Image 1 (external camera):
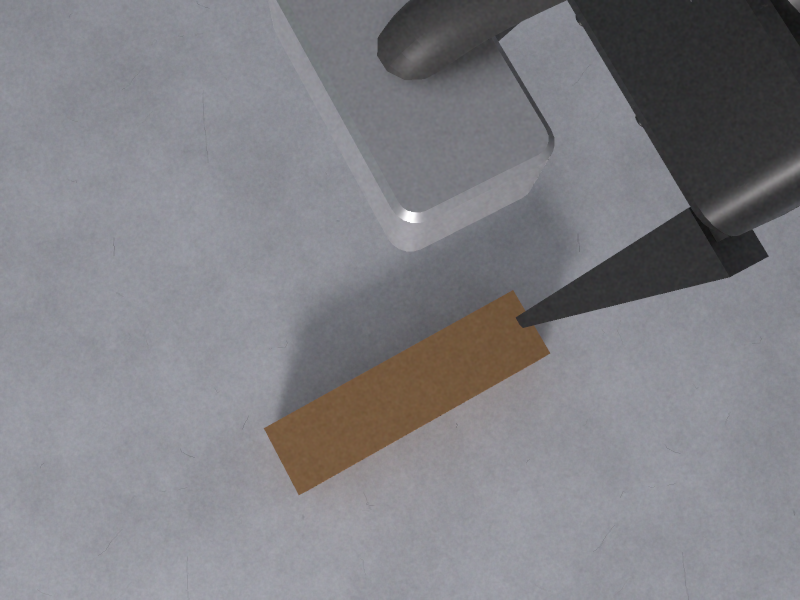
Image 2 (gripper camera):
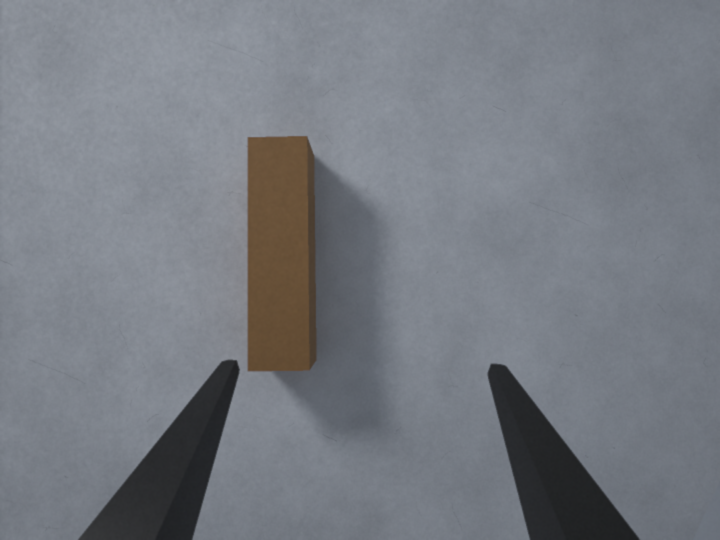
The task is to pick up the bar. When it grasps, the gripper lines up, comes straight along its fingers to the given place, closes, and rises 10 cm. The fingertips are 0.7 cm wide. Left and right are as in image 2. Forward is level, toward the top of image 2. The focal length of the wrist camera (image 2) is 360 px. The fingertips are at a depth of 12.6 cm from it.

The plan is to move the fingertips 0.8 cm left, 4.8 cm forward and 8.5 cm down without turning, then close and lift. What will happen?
A finger hits the bar on the way in.
